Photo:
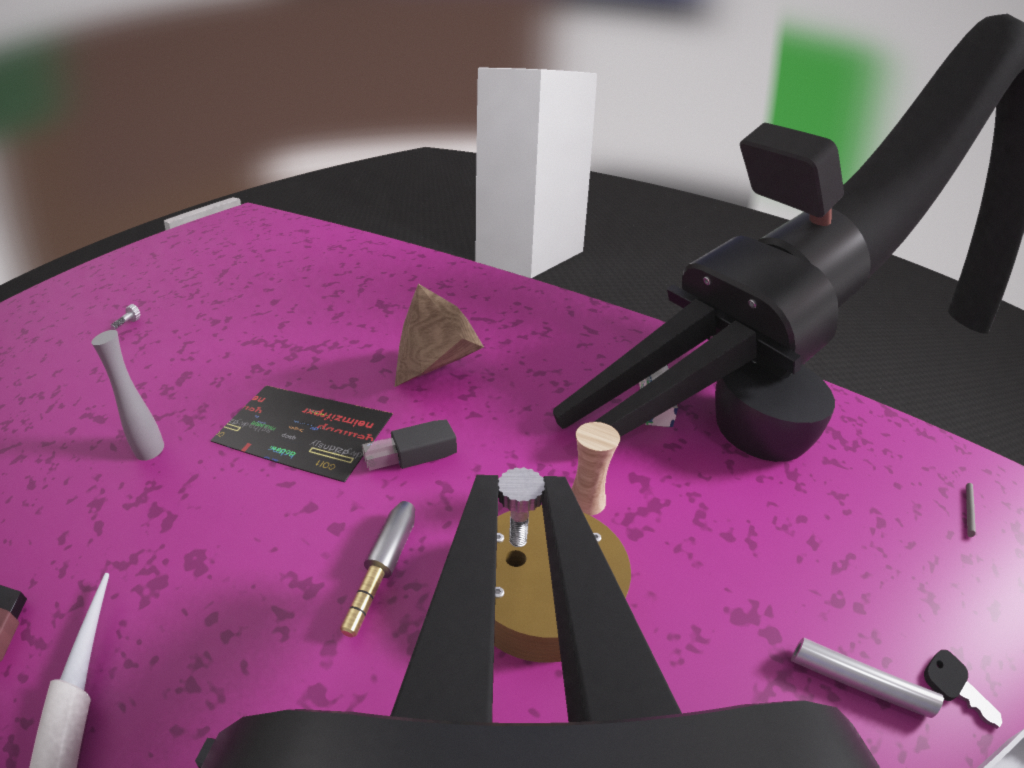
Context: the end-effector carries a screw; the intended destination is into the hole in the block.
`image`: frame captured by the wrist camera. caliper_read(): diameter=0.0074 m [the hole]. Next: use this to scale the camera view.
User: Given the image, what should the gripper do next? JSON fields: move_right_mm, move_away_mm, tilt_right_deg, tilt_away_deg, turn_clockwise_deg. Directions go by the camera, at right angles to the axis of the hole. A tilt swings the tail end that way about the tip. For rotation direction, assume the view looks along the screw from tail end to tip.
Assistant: {"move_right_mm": -0.3, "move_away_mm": 0.0, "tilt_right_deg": 0, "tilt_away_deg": 0, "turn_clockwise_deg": 0}
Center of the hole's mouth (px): [515, 558]
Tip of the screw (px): [517, 540]
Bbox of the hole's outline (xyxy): [505, 550, 526, 566]
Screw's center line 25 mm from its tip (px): [521, 489]
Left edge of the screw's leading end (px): [509, 540]
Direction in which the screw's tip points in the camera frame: [-0.03, 0.83, 0.55]
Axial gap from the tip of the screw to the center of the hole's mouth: 10 mm
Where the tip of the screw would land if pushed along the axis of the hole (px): [516, 558]
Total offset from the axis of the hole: 0 mm
